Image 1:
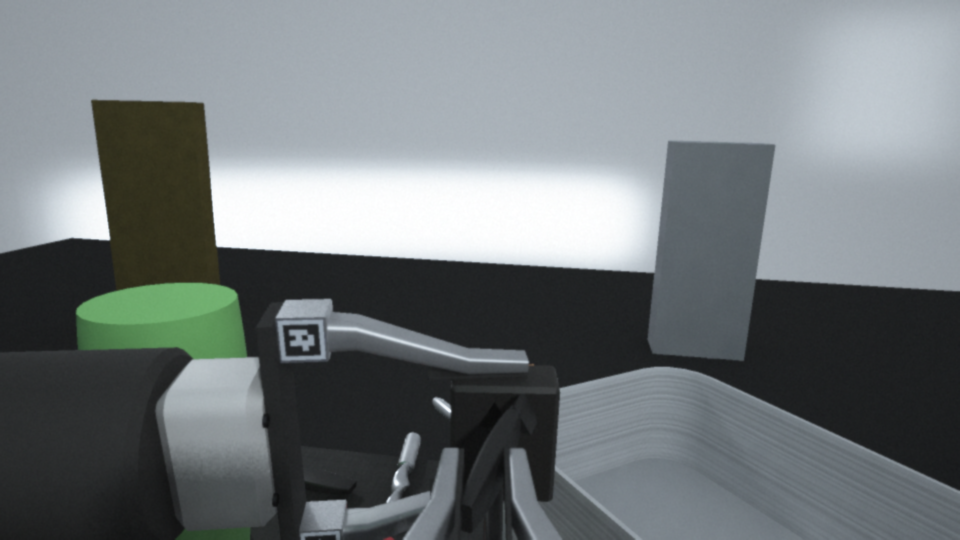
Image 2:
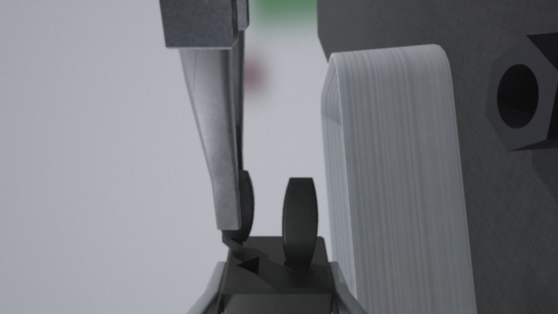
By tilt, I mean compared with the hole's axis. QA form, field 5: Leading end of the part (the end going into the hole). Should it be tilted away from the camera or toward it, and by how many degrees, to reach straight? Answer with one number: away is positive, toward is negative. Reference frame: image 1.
3°

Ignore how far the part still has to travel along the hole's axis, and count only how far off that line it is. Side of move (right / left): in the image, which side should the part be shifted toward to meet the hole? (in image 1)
Left

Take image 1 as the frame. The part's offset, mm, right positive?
11.5 mm

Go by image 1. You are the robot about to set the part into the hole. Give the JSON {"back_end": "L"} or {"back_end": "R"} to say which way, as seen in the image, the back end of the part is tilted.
{"back_end": "L"}

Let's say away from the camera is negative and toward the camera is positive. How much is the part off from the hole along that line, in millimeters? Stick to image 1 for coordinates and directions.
+7.4 mm

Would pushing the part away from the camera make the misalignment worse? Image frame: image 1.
No

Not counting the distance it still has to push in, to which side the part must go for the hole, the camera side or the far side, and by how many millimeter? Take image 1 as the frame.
To the far side, 7.4 mm.
